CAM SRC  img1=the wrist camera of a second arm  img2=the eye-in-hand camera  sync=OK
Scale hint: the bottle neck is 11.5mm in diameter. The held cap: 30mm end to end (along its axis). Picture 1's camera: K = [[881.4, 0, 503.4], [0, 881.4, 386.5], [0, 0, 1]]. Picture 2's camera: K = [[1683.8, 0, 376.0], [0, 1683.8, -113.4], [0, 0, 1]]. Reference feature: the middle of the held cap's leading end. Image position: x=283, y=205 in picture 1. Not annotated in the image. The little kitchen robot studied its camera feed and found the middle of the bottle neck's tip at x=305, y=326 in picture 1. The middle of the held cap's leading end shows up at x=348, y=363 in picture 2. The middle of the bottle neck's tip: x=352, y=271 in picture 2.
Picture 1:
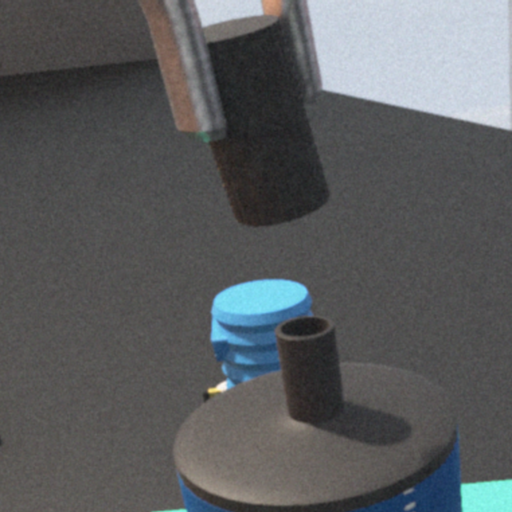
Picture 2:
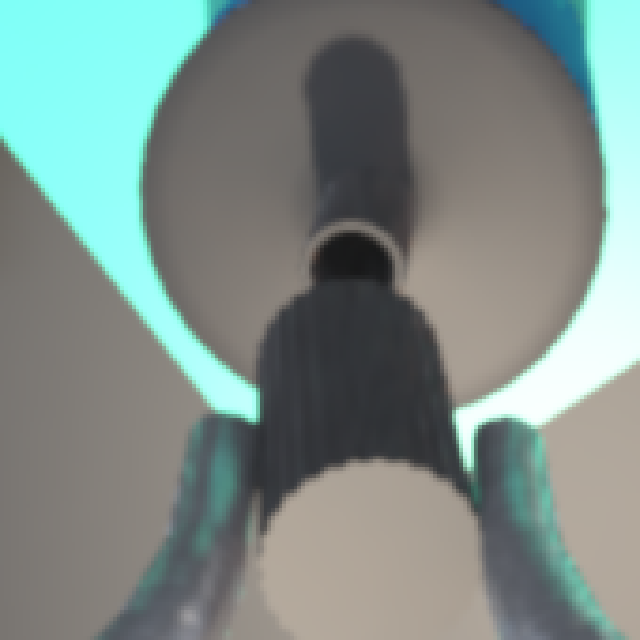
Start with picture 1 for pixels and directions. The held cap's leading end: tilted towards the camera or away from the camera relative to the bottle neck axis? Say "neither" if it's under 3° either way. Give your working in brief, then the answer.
If it were straight, the held cap would be seen about 75° from end-on
It's seen about 71° from end-on
Its tail end leans 75 - 71 = 4° towards the camera, so its leading end points away from the camera
Answer: away
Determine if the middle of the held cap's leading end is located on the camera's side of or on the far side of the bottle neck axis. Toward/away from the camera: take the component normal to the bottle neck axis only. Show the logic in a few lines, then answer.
Picture 1: leading end at x=283, y=205, bottle neck at x=305, y=326
Picture 2: leading end at x=348, y=363, bottle neck at x=352, y=271
Let g be the gap along the axis, d the offset away from picture 1's camera, and s the offset to the right in picture 1
s ≈ -0.9 mm
In picture 1 it looks 21.8 mm out along the axis: 0.92 g + 0.39 d = 21.8
In picture 2 it looks 8.1 mm out along the axis: 0.38 g + 0.79 d - 0.48 s = 8.1
Solving: g = 24.6 mm, d = -2.1 mm
Answer: camera's side
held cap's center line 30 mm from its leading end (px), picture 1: x=226, y=30
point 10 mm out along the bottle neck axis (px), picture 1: x=298, y=278
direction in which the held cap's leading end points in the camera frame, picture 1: [0.16, 0.82, 0.55]
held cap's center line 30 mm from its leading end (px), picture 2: x=372, y=560
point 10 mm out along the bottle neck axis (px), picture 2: x=342, y=308
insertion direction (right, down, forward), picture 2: [0.09, -0.15, 0.98]
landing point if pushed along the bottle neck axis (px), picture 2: x=372, y=264
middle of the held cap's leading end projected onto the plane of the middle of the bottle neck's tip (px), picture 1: x=301, y=331
